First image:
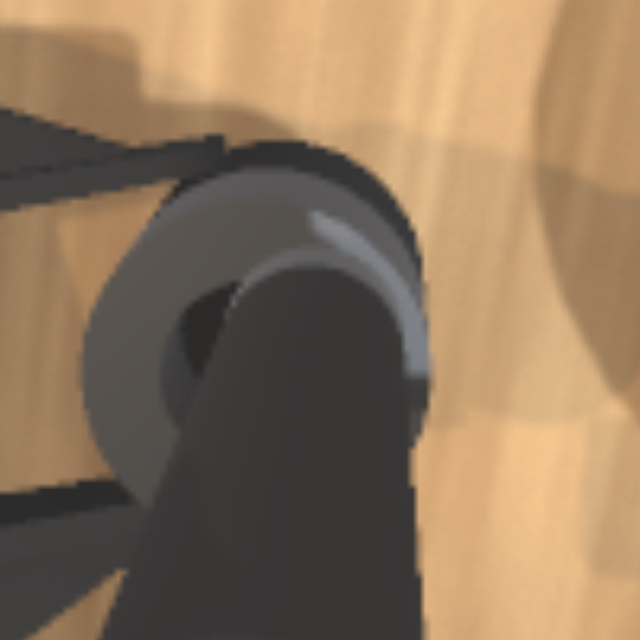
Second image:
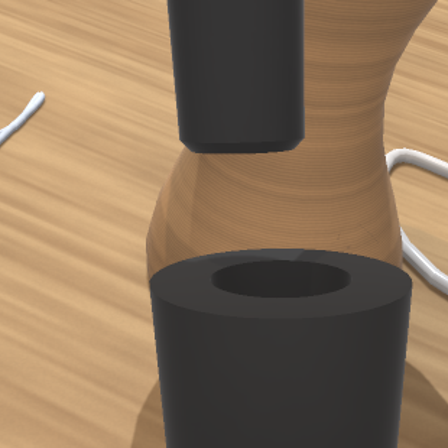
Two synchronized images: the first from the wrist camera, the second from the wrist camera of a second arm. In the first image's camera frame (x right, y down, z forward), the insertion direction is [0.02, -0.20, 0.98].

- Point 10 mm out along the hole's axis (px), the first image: (249, 400)
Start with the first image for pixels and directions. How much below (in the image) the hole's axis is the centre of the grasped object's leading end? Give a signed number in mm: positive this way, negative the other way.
-5
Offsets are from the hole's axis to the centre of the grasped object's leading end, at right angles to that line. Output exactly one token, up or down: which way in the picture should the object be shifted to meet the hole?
down
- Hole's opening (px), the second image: (281, 277)
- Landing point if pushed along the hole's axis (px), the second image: (246, 263)
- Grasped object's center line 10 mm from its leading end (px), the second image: (237, 29)
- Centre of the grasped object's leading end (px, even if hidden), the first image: (314, 333)
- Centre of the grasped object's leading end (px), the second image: (242, 149)
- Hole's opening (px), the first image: (255, 375)
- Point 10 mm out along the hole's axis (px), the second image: (280, 167)
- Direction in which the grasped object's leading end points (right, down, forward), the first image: [0.02, -0.18, 0.98]
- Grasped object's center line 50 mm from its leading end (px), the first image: (294, 466)
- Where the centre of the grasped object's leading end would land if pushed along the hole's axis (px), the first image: (318, 309)
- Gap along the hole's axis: 11 mm
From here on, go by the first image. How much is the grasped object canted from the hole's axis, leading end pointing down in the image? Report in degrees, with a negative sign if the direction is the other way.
1
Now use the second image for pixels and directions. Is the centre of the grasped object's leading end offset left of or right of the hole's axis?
Left
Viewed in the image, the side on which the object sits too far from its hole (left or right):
Left
